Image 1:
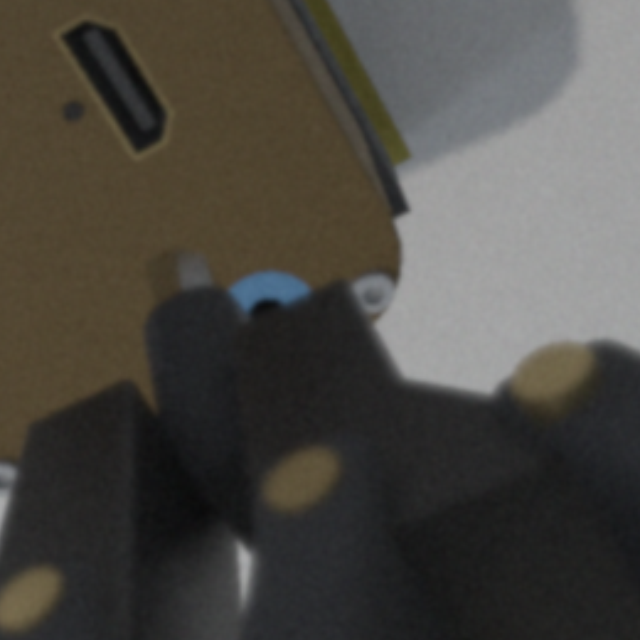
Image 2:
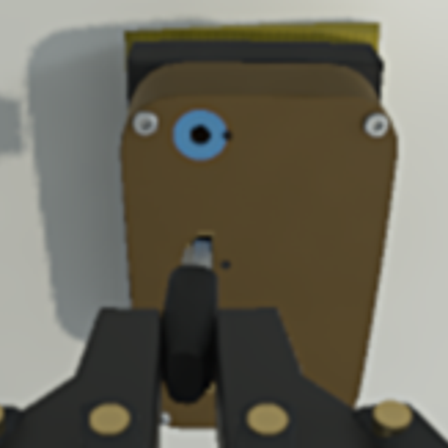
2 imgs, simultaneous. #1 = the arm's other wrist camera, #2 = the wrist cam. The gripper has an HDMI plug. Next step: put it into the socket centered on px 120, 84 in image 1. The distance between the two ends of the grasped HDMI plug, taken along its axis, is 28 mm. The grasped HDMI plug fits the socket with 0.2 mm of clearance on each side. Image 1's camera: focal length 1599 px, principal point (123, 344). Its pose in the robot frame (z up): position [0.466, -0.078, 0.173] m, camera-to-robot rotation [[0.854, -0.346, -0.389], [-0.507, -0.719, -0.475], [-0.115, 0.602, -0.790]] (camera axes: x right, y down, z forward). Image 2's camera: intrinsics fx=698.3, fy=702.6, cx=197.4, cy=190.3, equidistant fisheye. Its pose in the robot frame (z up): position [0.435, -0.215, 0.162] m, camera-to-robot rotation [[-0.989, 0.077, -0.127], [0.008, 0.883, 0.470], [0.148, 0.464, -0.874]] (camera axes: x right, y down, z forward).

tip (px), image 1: (207, 308)
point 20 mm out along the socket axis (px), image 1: (127, 179)
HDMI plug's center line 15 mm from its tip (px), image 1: (231, 407)
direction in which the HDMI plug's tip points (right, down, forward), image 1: [-0.08, -0.53, 0.84]
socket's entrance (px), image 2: (201, 264)
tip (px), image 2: (197, 274)
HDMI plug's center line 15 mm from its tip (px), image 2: (191, 326)
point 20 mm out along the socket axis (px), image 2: (199, 323)
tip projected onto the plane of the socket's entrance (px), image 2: (199, 211)
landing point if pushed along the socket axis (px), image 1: (189, 189)
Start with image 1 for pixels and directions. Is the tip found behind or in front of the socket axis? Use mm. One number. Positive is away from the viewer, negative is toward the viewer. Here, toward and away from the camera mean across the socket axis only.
11.9
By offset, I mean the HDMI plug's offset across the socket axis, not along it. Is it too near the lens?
No
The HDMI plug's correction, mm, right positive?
-5.4 mm
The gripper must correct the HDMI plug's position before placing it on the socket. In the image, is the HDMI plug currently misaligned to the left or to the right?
To the right
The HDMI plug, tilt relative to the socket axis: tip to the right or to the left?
left
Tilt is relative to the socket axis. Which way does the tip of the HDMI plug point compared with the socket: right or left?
Left
